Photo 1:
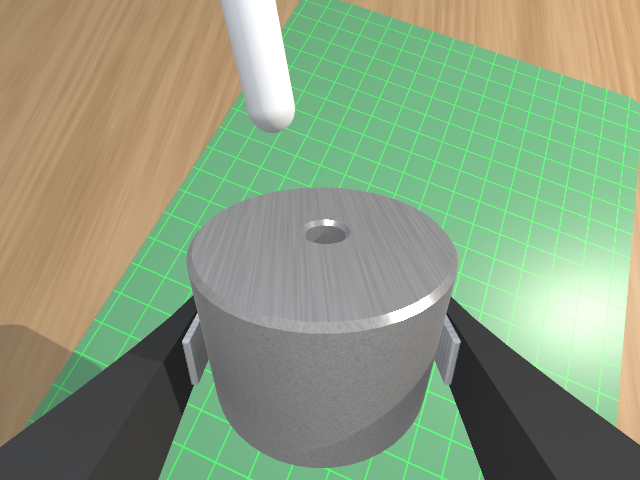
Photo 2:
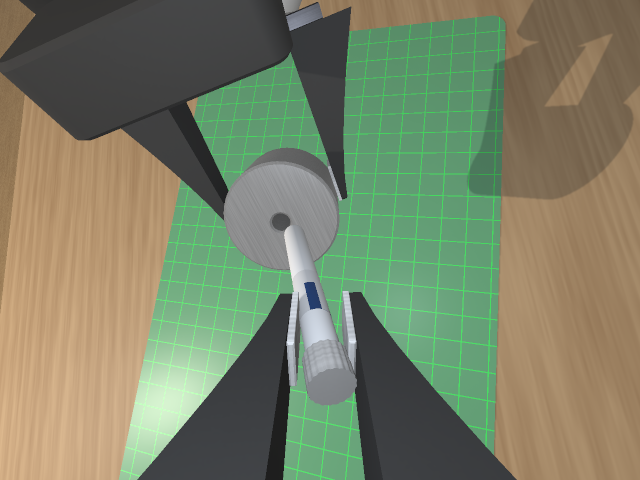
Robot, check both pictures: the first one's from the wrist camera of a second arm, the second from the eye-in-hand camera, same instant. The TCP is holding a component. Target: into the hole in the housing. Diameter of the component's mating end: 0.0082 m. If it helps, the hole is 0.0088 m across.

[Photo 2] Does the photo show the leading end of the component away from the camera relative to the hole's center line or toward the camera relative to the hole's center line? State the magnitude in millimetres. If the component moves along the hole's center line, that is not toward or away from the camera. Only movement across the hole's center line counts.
toward, 6.7 mm
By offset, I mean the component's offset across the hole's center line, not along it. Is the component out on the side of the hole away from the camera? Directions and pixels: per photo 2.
No
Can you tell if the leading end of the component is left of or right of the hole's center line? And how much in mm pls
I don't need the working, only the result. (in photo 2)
right, 6.2 mm
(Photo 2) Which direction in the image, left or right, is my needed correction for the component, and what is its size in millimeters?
Left, 6.2 mm
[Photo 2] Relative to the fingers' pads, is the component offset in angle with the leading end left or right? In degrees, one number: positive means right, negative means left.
-9
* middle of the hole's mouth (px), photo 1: (325, 231)
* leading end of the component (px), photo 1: (276, 132)
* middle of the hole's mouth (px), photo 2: (281, 223)
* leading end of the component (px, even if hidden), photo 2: (293, 231)
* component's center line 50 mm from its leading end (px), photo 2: (310, 300)
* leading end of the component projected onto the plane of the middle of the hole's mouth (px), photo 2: (297, 213)
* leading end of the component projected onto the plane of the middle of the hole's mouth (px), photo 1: (282, 234)
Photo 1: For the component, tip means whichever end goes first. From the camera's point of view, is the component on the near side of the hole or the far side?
The near side.
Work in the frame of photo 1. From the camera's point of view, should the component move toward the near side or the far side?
Toward the far side.
